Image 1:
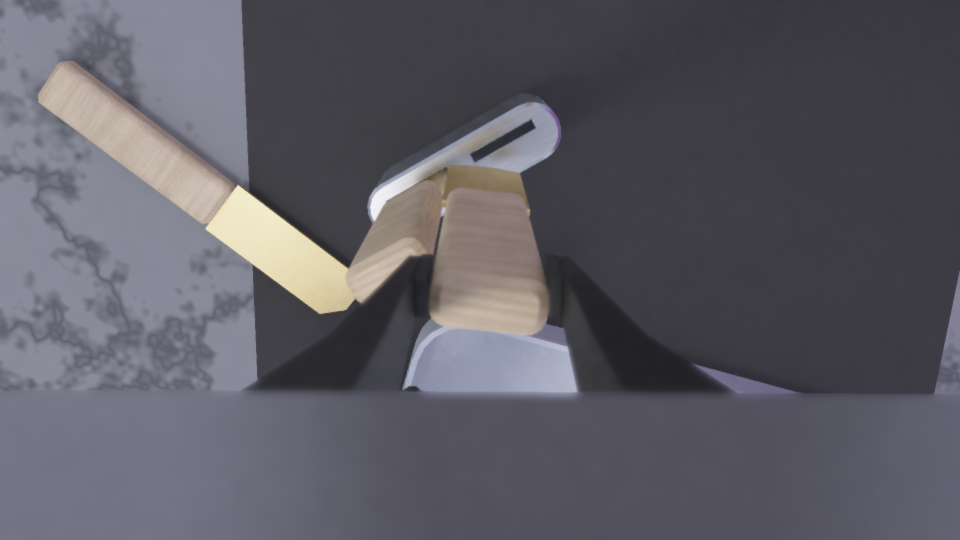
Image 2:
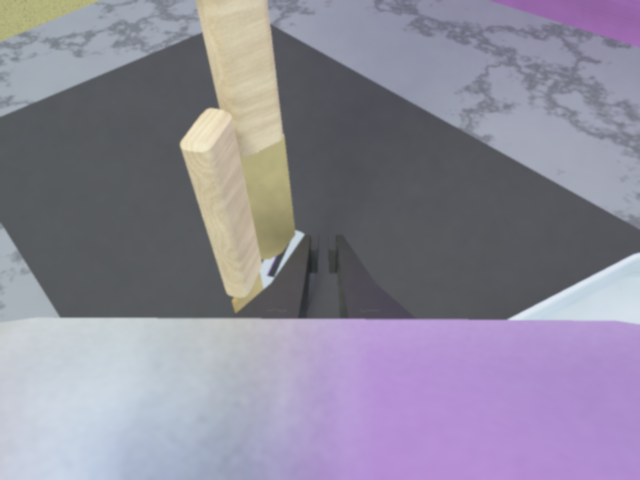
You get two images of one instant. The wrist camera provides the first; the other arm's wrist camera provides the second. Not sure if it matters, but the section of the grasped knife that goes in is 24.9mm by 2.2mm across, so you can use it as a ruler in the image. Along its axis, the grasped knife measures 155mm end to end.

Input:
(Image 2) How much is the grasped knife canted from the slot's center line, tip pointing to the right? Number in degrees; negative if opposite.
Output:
0.0
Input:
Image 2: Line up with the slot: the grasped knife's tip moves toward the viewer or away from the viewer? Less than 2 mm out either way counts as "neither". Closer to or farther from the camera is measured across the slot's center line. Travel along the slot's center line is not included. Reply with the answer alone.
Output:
Away
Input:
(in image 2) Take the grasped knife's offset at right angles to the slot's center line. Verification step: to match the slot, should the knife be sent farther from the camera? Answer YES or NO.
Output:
YES
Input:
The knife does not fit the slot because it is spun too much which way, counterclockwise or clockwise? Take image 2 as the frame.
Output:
clockwise
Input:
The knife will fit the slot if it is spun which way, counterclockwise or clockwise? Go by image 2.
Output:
counterclockwise
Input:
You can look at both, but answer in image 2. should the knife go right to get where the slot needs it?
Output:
yes
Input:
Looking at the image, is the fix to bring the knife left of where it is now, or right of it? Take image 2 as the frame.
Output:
The fix is to bring it right.
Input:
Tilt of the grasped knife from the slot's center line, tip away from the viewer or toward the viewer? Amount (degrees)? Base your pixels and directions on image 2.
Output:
0.0°
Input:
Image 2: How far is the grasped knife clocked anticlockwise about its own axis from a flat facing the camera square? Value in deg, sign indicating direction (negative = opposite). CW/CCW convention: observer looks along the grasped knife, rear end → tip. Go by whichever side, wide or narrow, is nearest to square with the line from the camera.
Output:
25.9
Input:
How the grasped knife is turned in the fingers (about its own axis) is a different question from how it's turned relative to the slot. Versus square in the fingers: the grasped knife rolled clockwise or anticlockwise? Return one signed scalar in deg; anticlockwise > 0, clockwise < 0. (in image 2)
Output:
-6.5
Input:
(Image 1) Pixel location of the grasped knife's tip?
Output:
(484, 168)
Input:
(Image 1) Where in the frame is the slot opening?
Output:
(503, 141)
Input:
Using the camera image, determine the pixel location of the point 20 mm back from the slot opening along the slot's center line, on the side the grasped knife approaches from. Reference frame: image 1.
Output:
(504, 148)
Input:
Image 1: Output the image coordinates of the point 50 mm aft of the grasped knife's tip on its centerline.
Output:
(485, 194)
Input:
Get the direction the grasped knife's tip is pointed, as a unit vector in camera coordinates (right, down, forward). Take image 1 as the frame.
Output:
[0.00, -0.28, 0.96]
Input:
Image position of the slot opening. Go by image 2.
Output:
(279, 257)
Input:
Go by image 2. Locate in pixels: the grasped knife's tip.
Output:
(275, 255)
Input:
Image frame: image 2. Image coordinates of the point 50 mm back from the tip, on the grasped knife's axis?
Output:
(263, 182)
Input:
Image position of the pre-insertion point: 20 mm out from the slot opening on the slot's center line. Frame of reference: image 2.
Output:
(275, 232)
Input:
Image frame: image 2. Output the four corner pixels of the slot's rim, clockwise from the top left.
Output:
(284, 238), (290, 240), (273, 276), (267, 275)
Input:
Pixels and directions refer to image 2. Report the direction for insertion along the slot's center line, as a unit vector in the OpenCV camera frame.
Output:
[0.04, 0.65, 0.76]
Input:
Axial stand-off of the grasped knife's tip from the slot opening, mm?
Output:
14.7 mm
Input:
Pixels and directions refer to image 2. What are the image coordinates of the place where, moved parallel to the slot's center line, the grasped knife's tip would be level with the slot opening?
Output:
(278, 272)
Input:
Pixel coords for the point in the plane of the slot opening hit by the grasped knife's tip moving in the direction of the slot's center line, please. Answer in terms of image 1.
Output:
(483, 161)
